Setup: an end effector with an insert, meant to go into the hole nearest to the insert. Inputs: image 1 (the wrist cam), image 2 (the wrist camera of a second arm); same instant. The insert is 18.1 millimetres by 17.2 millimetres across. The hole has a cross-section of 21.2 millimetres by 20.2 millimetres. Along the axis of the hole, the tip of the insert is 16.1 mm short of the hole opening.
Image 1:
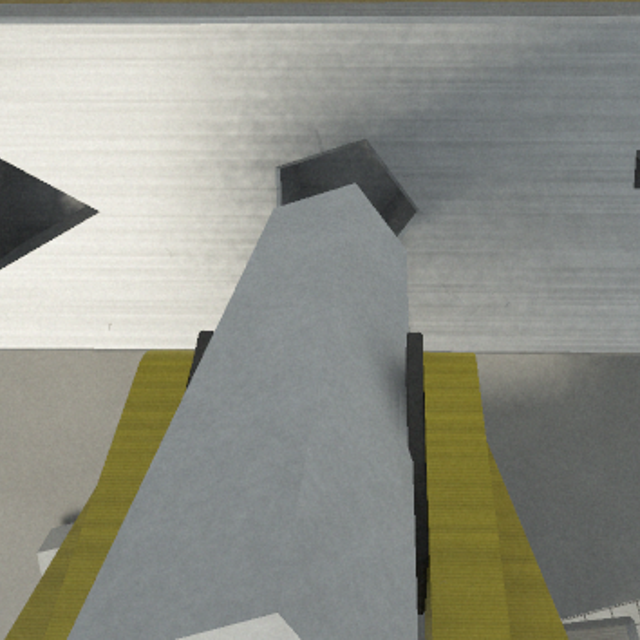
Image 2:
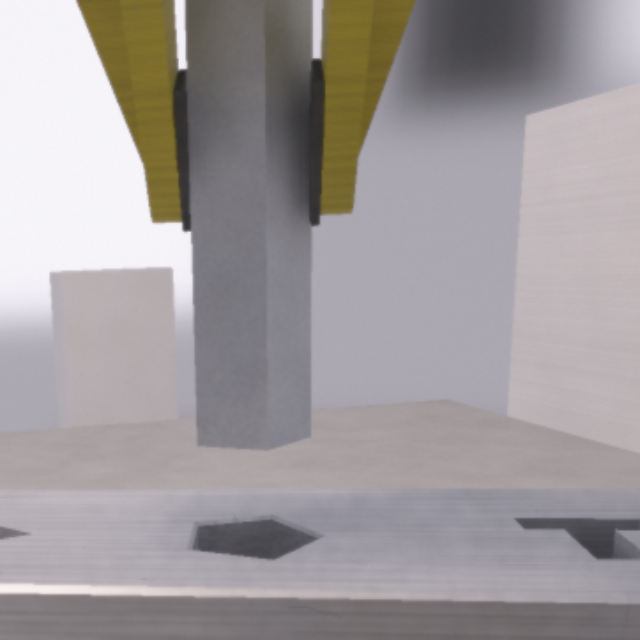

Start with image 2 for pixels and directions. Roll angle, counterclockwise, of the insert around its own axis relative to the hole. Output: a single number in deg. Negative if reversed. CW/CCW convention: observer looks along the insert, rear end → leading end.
0
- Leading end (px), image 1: [333, 249]
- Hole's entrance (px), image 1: [341, 212]
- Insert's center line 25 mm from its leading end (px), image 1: [315, 334]
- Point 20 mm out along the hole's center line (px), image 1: [331, 260]
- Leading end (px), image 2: [249, 437]
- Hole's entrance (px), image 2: [250, 535]
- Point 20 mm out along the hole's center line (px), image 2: [248, 413]
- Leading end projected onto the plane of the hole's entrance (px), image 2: [250, 535]
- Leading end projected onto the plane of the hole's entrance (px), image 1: [341, 212]
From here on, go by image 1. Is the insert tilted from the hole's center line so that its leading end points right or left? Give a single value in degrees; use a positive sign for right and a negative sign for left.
0
